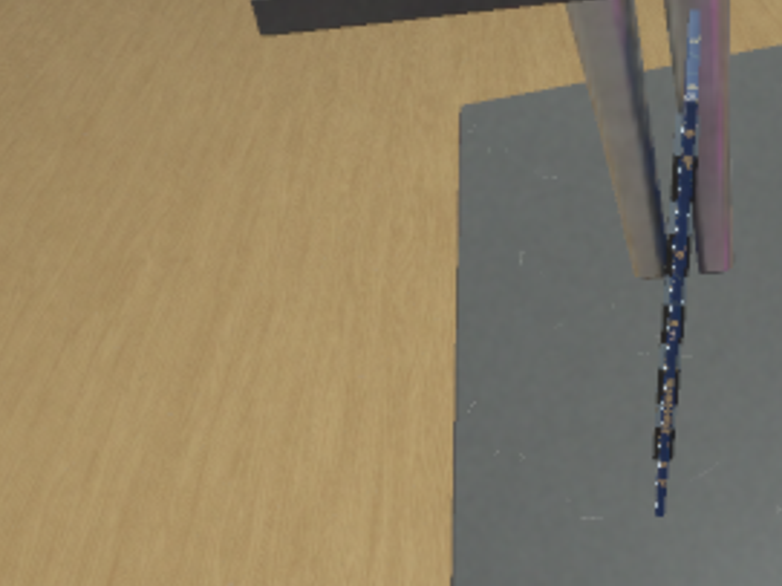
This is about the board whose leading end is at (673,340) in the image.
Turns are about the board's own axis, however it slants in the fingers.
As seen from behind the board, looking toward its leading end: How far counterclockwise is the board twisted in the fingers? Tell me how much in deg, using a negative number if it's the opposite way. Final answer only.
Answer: 11
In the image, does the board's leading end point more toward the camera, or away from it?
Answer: Toward
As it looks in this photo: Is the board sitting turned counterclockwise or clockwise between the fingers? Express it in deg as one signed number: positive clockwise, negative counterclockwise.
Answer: 11
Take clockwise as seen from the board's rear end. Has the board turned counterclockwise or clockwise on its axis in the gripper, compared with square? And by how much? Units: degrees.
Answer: 11° counterclockwise
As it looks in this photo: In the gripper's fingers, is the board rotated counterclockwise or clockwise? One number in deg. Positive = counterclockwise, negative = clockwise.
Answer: -11
